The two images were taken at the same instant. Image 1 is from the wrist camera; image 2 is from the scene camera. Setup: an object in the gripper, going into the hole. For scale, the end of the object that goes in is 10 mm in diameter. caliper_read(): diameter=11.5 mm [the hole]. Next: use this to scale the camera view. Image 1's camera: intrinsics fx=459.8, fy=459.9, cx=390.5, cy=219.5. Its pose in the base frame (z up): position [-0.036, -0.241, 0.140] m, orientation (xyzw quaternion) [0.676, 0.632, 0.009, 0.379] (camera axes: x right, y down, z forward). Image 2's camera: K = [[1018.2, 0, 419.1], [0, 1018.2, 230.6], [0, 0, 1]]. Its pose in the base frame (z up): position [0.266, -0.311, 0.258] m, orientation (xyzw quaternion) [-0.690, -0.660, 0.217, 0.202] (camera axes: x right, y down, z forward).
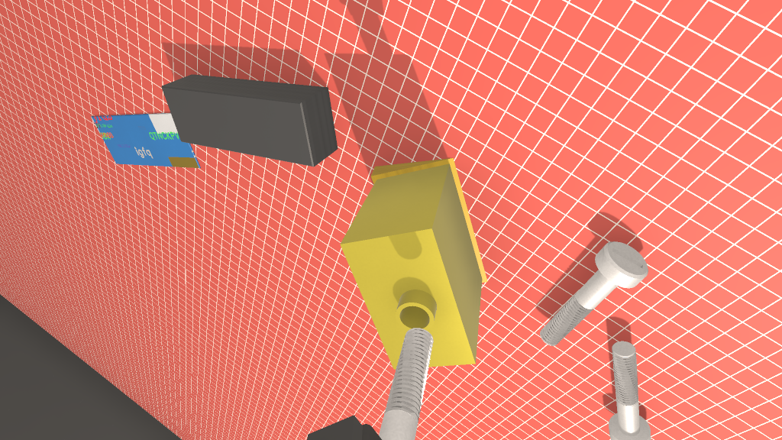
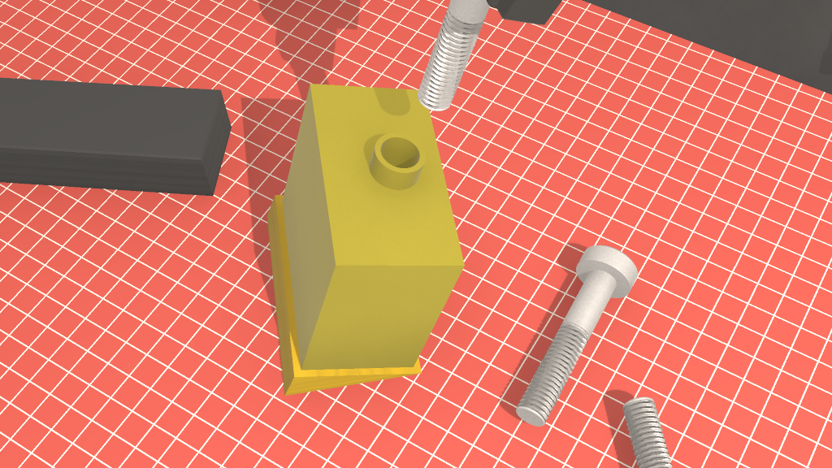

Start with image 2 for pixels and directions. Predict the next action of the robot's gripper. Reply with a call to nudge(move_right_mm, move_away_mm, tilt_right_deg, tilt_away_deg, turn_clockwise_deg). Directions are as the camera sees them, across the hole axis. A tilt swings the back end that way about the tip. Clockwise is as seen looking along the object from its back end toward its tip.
nudge(-3.6, -7.5, 0, 0, 0)
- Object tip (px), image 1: (419, 338)
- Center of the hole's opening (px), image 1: (414, 317)
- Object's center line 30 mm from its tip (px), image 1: (402, 413)
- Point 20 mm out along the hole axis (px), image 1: (404, 357)
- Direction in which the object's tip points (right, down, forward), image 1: [0.21, -0.50, 0.84]
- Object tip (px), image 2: (434, 99)
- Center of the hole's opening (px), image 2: (400, 152)
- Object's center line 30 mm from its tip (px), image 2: (464, 18)
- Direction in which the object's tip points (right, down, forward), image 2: [-0.25, 0.59, 0.77]
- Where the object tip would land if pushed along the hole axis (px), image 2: (418, 139)
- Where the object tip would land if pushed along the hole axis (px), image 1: (426, 305)
